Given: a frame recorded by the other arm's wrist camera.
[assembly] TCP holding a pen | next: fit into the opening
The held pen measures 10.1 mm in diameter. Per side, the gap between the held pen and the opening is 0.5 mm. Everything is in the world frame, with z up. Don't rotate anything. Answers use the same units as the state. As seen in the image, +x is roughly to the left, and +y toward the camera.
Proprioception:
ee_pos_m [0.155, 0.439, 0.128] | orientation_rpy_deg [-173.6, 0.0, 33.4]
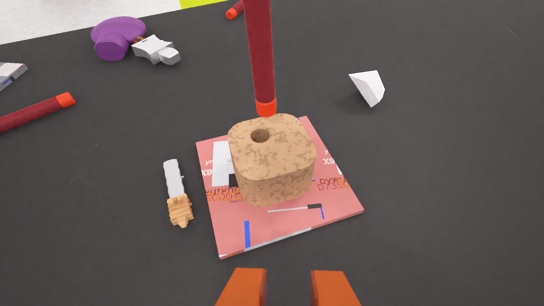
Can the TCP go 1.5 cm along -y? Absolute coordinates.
[0.155, 0.424, 0.128]
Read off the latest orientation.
[-173.6, 0.0, 33.4]
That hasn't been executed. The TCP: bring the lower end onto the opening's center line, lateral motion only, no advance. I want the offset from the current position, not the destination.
[0.004, 0.000, 0.000]
